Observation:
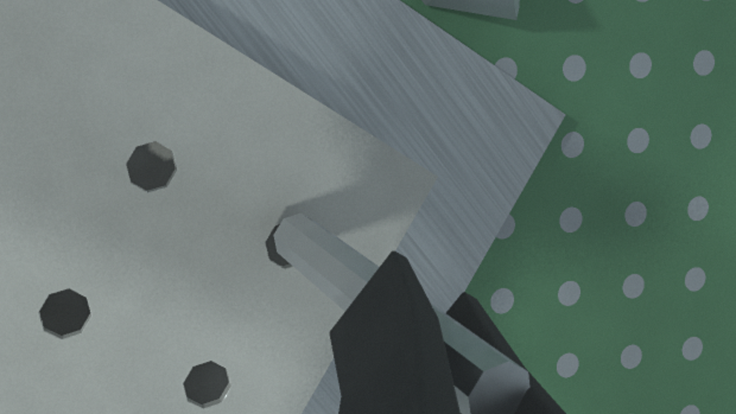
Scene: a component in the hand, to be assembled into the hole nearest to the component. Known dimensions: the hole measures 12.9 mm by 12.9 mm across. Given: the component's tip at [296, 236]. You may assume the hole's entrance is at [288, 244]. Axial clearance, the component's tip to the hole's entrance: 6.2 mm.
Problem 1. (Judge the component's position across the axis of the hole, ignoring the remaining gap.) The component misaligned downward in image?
No

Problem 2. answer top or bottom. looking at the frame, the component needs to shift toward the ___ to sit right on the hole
bottom

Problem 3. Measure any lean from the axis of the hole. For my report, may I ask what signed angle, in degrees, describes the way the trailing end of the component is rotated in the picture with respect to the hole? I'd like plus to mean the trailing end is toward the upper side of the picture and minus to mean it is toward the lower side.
-6°

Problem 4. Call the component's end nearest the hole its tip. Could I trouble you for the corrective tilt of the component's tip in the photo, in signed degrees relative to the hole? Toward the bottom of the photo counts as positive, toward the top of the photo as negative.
+6°

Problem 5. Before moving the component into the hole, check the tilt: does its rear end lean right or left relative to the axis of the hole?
Right

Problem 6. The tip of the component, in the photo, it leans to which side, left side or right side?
left
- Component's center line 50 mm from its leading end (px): [389, 310]
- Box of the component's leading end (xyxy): [274, 213, 317, 259]
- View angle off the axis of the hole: 23°
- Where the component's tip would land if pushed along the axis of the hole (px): [288, 231]
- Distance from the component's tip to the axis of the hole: 3.8 mm
